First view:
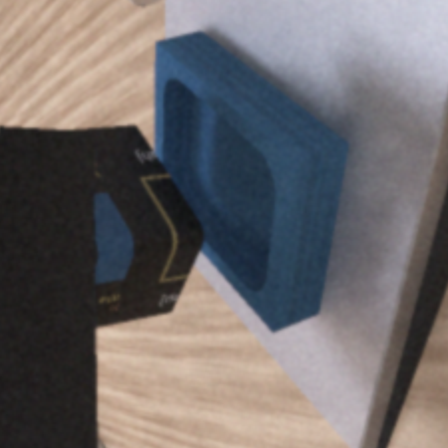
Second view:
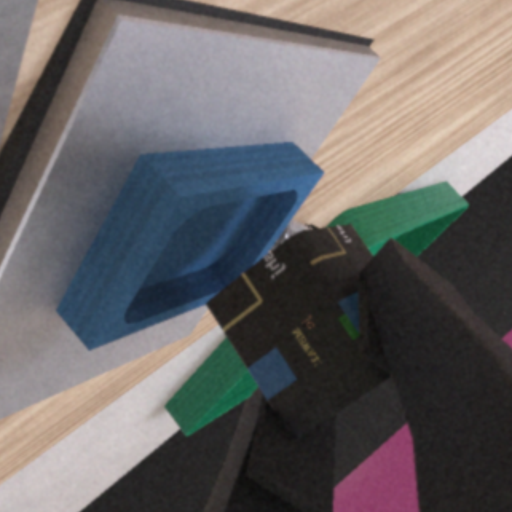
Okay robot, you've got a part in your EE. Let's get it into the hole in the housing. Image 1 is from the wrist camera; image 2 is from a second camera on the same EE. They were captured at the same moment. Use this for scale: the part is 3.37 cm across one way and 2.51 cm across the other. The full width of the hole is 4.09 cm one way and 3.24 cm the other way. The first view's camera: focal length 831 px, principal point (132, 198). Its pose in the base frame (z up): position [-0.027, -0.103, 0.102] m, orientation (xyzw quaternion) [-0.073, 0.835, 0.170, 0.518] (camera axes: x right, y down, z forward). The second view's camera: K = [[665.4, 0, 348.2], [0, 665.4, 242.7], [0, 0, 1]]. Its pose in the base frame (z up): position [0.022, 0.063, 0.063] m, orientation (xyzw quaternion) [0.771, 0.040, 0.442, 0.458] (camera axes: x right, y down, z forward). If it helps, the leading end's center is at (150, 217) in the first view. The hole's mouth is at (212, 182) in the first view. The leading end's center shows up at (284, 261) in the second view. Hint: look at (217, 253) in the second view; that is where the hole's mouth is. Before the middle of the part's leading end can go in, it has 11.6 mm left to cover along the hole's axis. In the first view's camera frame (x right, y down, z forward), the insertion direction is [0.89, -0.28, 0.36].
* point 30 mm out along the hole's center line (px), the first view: (73, 226)
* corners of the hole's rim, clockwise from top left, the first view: (163, 66), (279, 168), (263, 305), (162, 193)
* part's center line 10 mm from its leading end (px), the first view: (106, 223)
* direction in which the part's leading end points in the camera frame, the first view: [0.87, -0.11, 0.47]
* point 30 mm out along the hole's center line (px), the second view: (314, 355)
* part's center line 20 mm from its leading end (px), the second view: (338, 341)
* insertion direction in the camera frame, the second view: [-0.69, -0.68, 0.23]
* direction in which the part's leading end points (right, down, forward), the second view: [-0.56, -0.81, 0.14]
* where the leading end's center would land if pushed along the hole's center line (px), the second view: (247, 224)
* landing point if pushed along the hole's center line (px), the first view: (199, 201)
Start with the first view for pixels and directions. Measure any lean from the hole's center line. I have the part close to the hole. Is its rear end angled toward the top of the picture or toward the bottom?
Top
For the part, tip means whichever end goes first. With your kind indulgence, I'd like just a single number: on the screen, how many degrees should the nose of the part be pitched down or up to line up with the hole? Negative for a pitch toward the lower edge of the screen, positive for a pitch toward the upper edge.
+8.9°
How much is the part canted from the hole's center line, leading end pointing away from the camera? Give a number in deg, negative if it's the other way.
8.1
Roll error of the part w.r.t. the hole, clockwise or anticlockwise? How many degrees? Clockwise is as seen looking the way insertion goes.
11.1 degrees clockwise
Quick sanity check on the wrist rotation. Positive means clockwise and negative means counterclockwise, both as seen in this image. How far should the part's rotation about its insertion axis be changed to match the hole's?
-11.1°
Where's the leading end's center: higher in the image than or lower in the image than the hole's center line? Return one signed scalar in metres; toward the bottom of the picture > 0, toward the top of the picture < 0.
0.003
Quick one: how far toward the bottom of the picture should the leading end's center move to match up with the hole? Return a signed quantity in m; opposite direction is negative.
-0.003
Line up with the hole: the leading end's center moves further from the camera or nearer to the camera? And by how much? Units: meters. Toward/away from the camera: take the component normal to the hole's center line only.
0.008 m nearer
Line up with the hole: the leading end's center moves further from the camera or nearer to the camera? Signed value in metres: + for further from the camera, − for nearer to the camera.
-0.008
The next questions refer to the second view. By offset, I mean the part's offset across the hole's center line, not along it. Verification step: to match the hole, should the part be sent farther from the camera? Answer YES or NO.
YES
